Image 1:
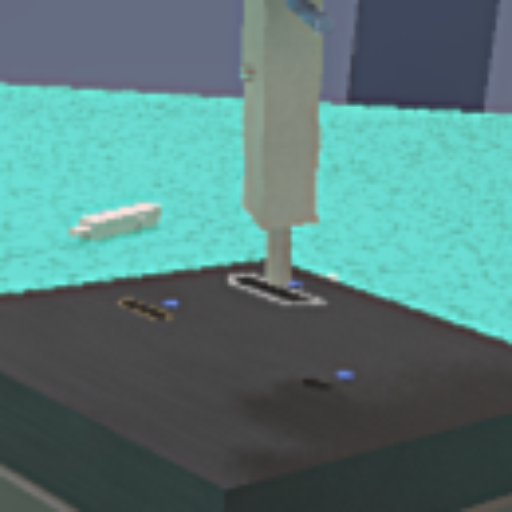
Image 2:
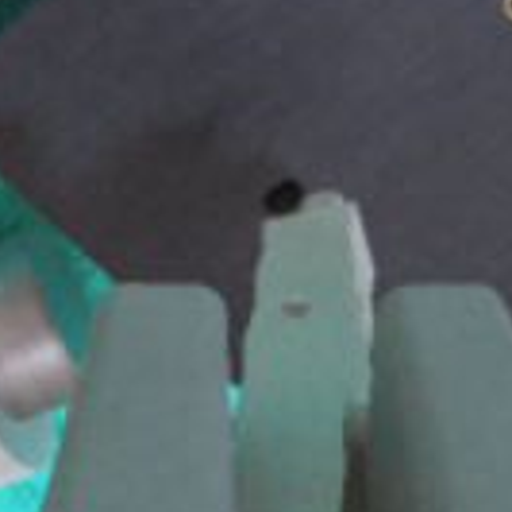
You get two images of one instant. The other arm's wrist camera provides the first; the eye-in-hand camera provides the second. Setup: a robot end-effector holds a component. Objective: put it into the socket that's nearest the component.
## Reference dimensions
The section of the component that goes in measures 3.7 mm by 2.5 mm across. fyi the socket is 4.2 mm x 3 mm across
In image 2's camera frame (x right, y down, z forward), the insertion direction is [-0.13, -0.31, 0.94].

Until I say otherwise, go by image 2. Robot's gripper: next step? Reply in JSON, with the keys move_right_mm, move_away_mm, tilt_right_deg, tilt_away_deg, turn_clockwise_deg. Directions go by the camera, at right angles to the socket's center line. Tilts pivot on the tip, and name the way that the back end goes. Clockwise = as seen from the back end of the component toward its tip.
{"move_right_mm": -3.3, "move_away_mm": 5.2, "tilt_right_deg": 9, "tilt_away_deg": 8, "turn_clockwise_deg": -25}
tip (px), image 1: (278, 280)
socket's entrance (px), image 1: (318, 383)
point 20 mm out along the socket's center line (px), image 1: (337, 219)
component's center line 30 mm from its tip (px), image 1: (282, 31)
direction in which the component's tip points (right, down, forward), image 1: [-0.01, 0.89, 0.46]
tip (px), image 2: (323, 205)
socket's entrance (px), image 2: (283, 198)
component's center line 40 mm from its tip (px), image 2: (302, 462)
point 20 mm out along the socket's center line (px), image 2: (313, 314)
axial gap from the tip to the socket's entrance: 11.7 mm
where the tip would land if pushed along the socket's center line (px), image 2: (304, 143)
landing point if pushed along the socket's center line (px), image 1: (267, 374)
